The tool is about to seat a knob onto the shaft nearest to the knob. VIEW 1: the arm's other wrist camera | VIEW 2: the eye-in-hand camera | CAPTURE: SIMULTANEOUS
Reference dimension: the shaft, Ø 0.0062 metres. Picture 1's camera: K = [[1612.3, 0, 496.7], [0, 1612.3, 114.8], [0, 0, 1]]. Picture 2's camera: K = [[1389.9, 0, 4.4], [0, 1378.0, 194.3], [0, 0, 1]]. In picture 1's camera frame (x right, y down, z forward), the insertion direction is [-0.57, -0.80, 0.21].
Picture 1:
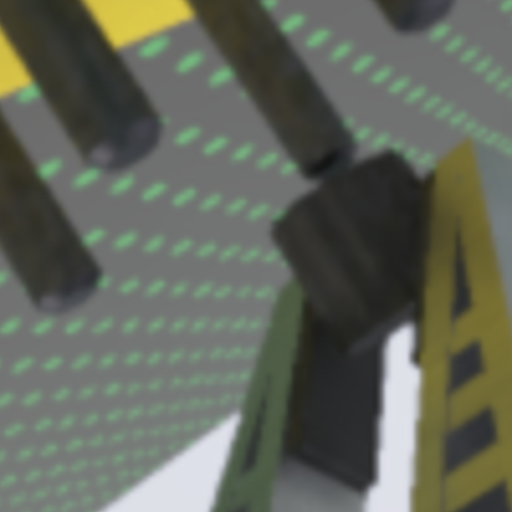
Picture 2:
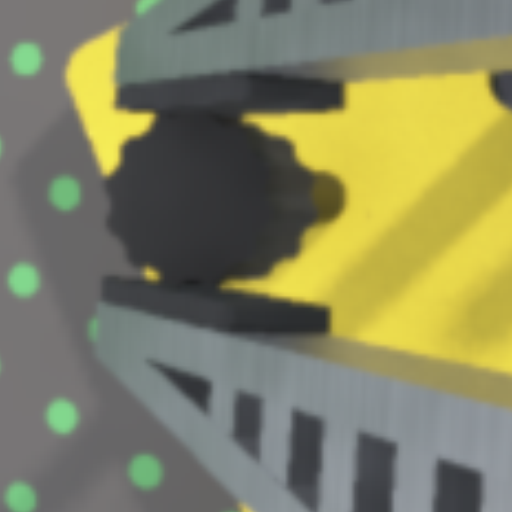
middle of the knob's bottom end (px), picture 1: (335, 191)
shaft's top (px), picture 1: (336, 168)
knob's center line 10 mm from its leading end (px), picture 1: (391, 282)
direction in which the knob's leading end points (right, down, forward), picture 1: [-0.53, -0.83, 0.18]
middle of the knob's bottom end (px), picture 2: (238, 201)
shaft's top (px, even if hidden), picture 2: (229, 206)
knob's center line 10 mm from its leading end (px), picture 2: (200, 199)
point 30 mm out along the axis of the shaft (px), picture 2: (95, 219)
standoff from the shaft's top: 2.0 mm
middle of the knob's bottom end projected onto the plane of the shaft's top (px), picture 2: (245, 201)
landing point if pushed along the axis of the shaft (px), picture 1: (324, 174)
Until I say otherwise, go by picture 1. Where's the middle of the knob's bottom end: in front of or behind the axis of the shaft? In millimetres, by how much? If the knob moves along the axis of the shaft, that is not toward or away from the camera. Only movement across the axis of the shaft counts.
in front, 0.8 mm
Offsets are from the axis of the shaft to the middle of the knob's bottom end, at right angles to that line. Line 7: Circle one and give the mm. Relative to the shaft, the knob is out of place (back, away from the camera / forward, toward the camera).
Forward, toward the camera, 0.8 mm
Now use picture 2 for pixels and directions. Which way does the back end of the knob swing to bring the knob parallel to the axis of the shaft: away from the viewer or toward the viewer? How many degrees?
0°
